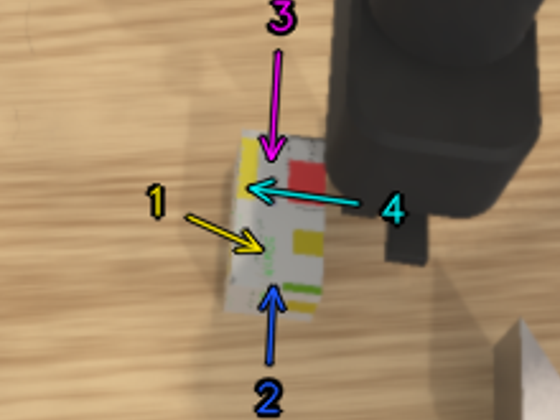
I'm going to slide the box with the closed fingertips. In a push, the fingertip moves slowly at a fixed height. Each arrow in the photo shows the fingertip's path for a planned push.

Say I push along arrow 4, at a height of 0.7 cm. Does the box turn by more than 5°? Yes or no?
Yes
